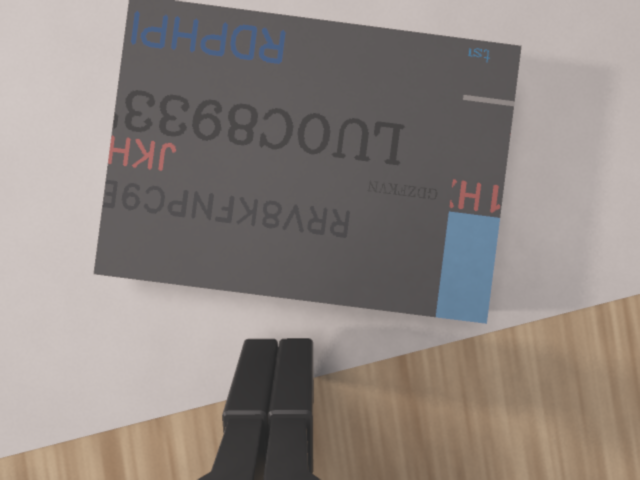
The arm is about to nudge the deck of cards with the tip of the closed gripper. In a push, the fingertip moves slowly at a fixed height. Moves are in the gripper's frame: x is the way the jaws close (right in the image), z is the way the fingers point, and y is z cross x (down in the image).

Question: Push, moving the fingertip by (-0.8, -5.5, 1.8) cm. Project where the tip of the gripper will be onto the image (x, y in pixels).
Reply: (248, 148)

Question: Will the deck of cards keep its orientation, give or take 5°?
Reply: No.

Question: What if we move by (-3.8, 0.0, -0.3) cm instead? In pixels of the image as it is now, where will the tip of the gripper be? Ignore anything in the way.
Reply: (132, 374)
